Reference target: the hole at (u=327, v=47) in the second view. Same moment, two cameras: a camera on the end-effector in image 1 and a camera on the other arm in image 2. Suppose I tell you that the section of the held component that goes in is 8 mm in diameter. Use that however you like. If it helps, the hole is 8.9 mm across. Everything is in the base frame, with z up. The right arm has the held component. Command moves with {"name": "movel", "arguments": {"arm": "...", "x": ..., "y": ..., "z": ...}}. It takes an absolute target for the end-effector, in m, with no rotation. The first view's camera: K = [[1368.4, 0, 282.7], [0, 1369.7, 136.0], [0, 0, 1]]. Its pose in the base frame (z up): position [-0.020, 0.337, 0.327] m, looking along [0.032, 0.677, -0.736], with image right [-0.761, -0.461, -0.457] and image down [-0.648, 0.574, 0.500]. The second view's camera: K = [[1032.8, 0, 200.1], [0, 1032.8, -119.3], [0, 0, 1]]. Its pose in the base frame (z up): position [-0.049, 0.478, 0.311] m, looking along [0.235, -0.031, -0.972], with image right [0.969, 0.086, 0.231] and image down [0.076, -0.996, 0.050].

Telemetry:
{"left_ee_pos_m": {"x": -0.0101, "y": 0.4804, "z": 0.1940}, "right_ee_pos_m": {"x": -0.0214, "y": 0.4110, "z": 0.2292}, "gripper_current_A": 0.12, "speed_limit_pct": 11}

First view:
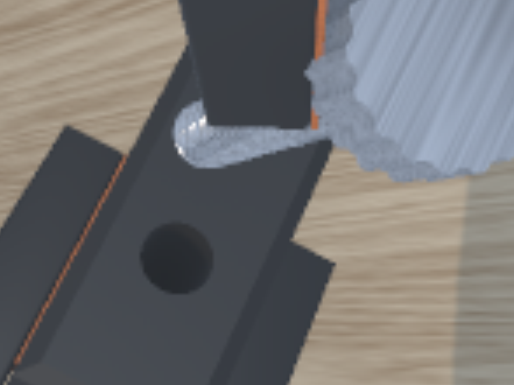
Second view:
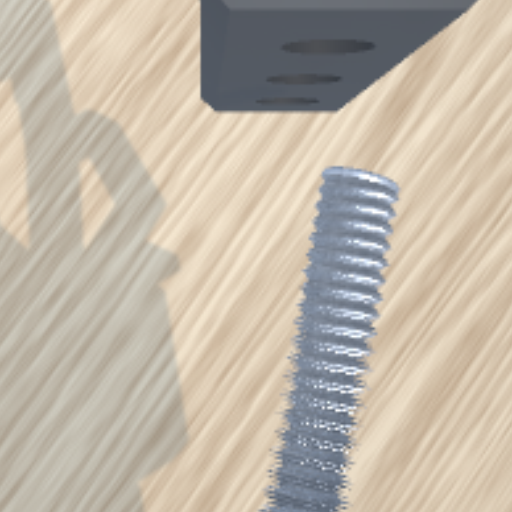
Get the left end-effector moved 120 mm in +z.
{"name": "movel", "arguments": {"arm": "left", "x": -0.0101, "y": 0.4804, "z": 0.3140}}
